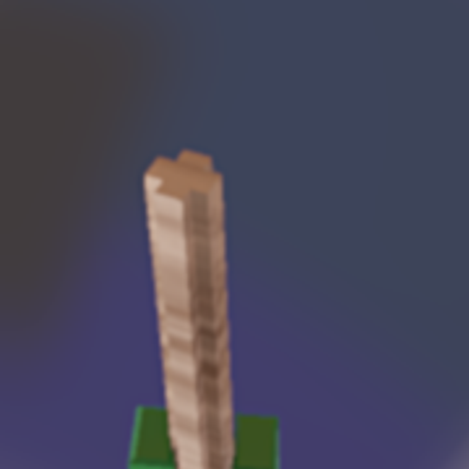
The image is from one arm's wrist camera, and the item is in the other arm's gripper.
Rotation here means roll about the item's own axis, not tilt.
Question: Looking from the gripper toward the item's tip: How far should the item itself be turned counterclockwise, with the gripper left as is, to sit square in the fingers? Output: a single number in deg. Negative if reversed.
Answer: -20
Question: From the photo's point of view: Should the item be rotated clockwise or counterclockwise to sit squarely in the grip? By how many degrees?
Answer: 20 deg counterclockwise
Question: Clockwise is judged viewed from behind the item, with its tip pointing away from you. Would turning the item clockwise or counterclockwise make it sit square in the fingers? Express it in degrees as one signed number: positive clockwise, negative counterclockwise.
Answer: 20
